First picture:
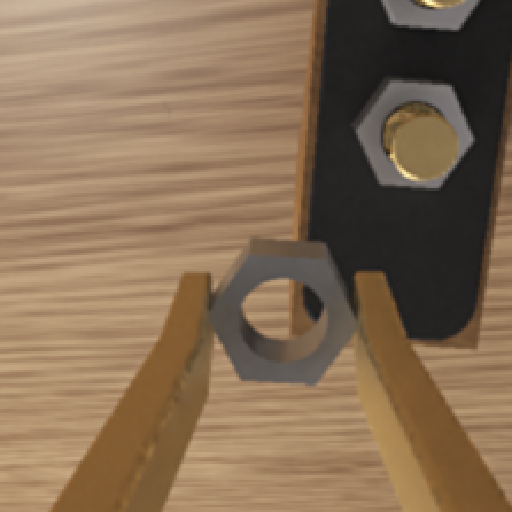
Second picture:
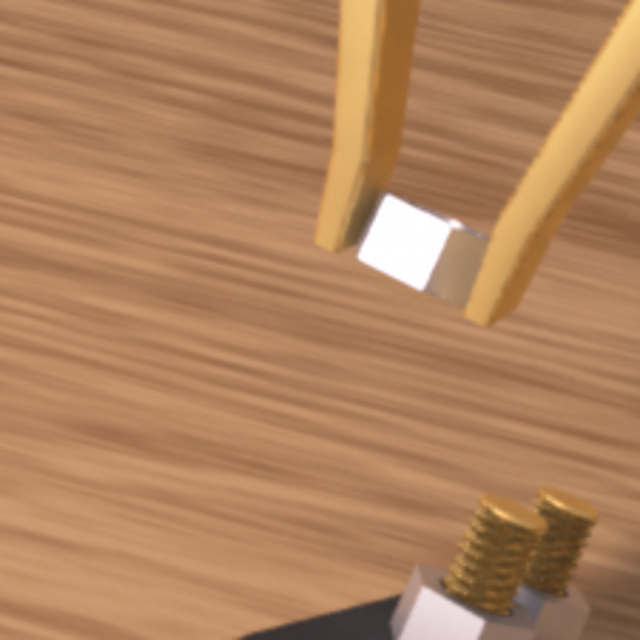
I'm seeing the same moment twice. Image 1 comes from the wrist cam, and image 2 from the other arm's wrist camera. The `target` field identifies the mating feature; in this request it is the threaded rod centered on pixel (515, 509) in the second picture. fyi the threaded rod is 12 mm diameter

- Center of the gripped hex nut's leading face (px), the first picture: x=283, y=300
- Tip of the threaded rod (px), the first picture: x=425, y=148
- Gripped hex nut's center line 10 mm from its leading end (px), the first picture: x=283, y=321
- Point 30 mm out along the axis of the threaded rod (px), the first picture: x=452, y=180
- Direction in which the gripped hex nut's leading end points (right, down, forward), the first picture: [0.00, -0.31, 0.95]
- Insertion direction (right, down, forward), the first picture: [0.00, -0.31, 0.95]
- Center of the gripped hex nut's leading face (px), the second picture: x=414, y=280
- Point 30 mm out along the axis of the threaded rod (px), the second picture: x=593, y=333
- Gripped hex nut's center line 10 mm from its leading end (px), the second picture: x=442, y=219
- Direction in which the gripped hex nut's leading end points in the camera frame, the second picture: [-0.41, 0.91, -0.07]
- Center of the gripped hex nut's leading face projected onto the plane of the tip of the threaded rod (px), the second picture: x=338, y=446
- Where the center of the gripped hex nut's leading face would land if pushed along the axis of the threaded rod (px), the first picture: x=283, y=255
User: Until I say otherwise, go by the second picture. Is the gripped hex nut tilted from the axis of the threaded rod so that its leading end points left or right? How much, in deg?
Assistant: 0 degrees
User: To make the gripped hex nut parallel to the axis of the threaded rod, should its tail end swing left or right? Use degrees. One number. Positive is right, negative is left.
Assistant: 0
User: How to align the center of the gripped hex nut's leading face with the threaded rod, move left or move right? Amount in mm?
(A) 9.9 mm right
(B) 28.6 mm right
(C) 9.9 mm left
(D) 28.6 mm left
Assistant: B
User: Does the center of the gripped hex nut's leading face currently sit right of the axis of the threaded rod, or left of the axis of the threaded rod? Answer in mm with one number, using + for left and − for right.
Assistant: 28.6
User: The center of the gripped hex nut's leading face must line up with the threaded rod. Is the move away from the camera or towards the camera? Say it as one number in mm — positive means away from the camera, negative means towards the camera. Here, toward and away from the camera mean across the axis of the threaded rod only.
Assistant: 12.4
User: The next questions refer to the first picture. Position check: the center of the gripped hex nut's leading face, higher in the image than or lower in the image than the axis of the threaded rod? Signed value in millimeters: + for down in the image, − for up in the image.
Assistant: 19.2
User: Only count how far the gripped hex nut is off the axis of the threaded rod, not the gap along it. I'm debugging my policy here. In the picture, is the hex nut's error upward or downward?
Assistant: Downward
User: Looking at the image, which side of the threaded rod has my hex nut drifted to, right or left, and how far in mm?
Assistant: Left, 24.6 mm
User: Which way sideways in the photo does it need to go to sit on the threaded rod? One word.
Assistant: right
